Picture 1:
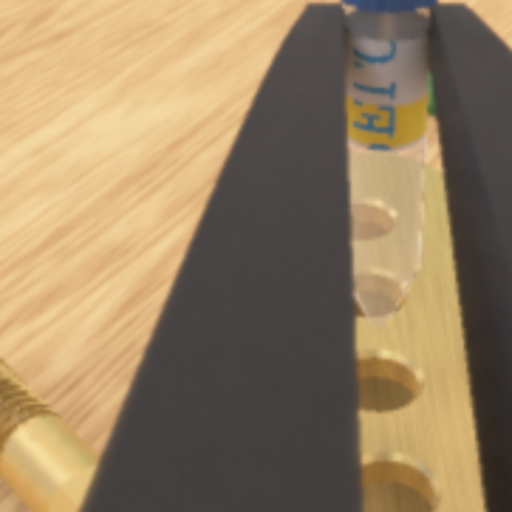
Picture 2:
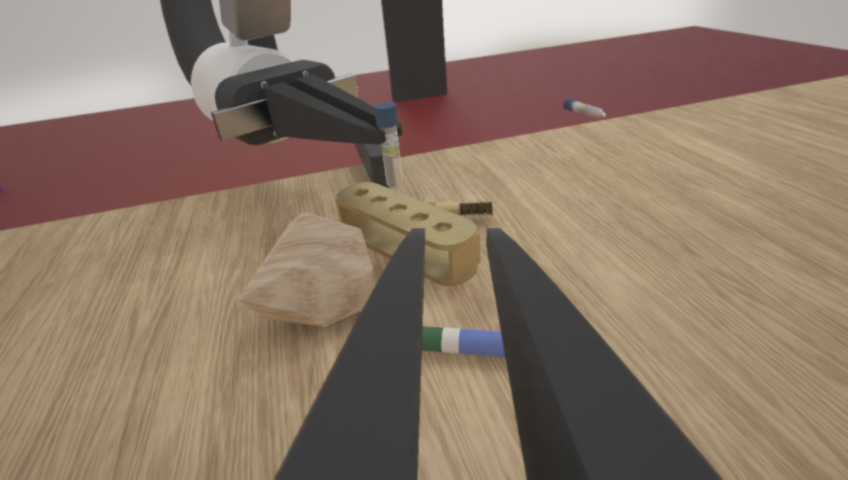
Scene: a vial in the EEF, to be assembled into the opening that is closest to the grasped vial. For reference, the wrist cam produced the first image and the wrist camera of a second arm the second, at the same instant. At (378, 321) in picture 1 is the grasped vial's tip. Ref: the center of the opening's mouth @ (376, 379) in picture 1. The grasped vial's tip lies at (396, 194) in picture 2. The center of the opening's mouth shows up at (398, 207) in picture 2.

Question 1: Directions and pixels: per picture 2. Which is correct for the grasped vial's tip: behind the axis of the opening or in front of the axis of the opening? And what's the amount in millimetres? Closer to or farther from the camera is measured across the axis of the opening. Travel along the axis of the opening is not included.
0.0 mm
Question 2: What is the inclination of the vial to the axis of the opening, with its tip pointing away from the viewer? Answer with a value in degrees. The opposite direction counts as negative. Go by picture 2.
0
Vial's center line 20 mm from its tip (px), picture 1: (382, 189)
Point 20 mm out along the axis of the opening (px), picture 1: (379, 254)
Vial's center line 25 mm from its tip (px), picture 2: (391, 158)
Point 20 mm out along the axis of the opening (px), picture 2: (394, 179)
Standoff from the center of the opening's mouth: 9.6 mm
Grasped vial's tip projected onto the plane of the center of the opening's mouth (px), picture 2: (398, 207)
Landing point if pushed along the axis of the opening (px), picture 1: (376, 379)
